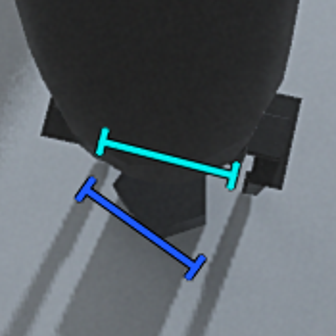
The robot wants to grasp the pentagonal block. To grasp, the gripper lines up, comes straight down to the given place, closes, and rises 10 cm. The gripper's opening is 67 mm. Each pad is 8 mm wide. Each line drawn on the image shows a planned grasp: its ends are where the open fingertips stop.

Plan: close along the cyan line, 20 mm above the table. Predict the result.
It's held firmly, and lifts cleanly.
